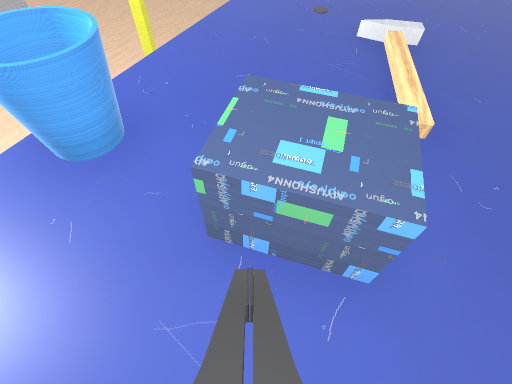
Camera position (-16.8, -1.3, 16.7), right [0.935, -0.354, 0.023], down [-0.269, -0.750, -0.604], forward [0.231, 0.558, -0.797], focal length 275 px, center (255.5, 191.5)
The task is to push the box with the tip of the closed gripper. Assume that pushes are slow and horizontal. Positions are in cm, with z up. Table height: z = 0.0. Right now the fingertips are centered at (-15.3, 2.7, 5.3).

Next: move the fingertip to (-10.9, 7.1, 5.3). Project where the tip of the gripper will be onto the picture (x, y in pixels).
(297, 175)

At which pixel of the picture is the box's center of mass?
(305, 175)

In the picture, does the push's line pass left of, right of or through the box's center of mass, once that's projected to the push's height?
Through it

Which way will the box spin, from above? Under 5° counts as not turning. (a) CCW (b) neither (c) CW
b

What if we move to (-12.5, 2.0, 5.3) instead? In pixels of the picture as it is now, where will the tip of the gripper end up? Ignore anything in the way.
(315, 267)
